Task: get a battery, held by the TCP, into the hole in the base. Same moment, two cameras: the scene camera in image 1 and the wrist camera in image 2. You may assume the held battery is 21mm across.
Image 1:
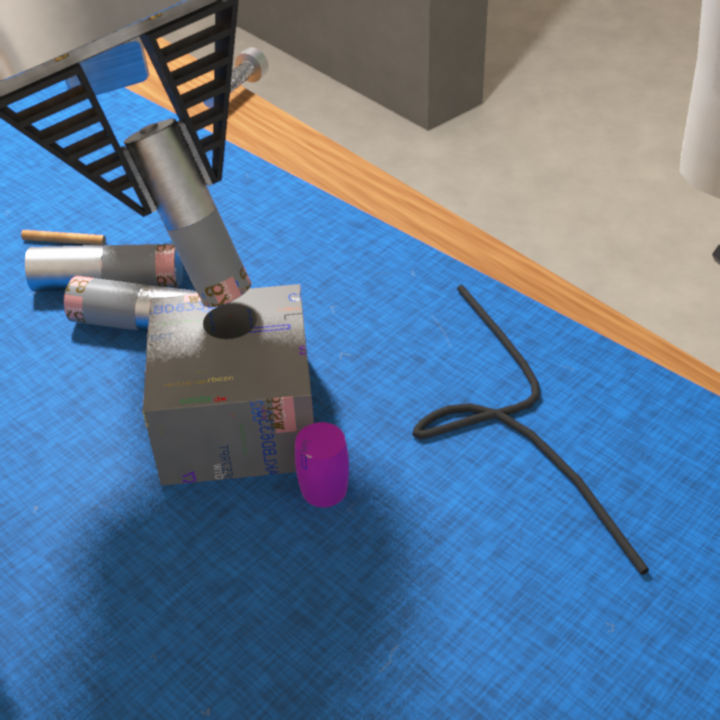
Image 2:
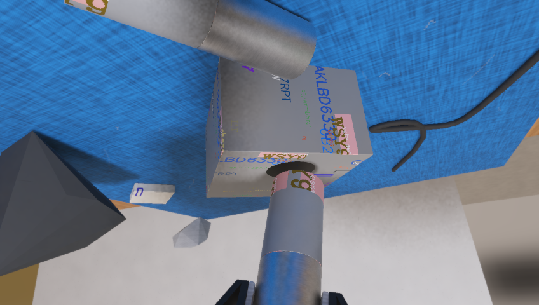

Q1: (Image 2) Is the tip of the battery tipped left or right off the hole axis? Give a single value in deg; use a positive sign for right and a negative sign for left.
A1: 9.9

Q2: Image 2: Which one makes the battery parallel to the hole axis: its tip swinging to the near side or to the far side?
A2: near side

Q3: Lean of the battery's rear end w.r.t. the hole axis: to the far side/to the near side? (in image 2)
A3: near side

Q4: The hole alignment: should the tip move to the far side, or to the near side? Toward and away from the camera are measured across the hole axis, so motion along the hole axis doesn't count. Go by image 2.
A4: far side

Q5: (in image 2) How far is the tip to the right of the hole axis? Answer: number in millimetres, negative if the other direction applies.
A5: 2

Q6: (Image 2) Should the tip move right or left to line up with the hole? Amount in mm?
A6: 2 mm left
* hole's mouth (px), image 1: x=229, y=321
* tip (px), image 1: x=227, y=294
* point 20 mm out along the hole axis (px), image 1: x=223, y=281
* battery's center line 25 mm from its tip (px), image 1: x=200, y=238
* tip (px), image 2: x=298, y=185
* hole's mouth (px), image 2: x=290, y=170
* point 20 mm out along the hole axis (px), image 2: x=295, y=215
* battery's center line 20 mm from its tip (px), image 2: x=293, y=228
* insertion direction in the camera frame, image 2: [-0.08, -0.93, 0.37]
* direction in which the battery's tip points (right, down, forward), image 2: [0.14, -0.72, 0.68]
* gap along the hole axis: 9 mm
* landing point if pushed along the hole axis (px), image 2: x=295, y=165
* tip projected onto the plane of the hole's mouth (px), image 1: x=230, y=311

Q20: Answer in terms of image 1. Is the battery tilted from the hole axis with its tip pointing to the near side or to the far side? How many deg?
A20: 19.1° to the near side

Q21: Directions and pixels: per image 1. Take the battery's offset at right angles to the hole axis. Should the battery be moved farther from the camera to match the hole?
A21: No

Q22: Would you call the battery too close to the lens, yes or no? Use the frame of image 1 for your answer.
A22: No
